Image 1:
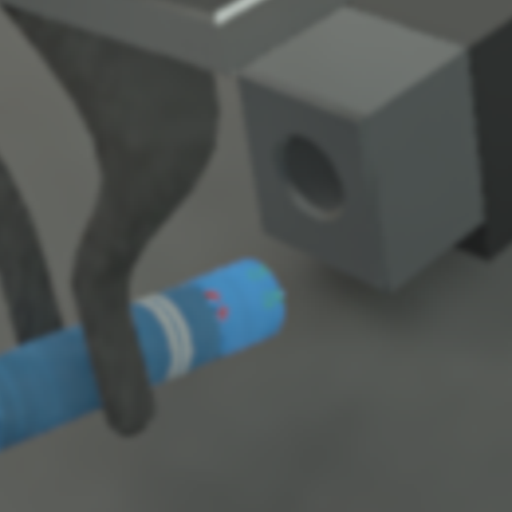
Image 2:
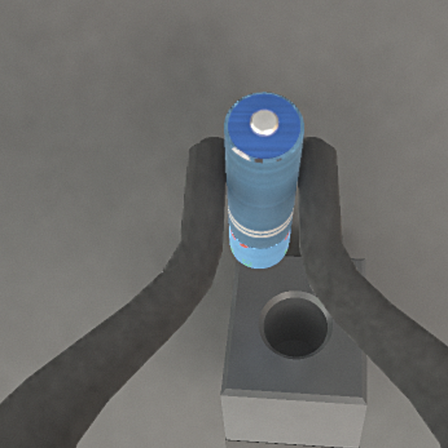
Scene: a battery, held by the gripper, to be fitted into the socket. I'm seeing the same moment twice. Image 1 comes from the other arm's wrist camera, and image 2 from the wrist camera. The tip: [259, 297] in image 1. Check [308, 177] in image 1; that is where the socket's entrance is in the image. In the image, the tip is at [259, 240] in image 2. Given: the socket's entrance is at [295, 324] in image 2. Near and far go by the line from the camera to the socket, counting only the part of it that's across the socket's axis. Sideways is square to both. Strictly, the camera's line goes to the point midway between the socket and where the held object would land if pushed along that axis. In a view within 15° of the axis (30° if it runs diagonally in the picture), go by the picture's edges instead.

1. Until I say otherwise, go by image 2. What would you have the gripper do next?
Tilt the battery's rear end 13 degrees away from the camera, pivoting on its tip. Shift the battery 6.6 mm right and 6.8 mm towards the camera. Then push it straight in.
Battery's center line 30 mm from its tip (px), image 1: [72, 373]
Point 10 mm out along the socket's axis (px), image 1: [258, 212]
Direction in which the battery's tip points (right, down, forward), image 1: [0.72, -0.16, 0.68]
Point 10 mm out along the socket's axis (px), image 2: [296, 297]
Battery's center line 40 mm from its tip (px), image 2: [263, 139]
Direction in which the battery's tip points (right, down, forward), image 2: [-0.03, 0.50, 0.87]
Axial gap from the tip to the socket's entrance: 17.9 mm
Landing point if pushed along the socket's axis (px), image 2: [260, 291]
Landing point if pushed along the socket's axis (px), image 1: [350, 230]
